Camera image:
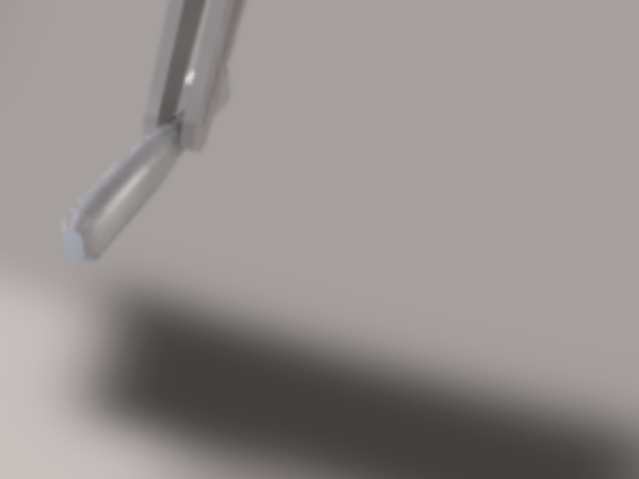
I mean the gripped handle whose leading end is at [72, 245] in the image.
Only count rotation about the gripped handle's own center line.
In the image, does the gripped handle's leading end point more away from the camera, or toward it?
toward
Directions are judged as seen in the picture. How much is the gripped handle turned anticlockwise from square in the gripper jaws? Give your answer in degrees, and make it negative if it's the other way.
7.2
